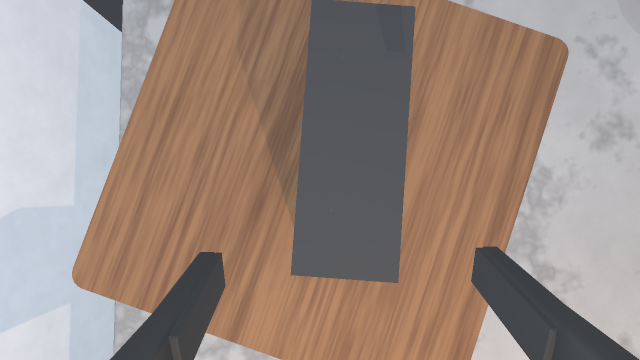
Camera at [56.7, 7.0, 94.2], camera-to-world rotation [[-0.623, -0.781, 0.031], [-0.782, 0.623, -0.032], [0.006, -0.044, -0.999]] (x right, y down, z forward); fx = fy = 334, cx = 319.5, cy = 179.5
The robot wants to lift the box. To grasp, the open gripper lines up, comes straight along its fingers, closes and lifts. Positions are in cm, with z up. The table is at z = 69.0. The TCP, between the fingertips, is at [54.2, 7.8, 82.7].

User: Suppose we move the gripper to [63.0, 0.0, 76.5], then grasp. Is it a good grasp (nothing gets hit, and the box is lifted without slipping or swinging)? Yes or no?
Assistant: Yes
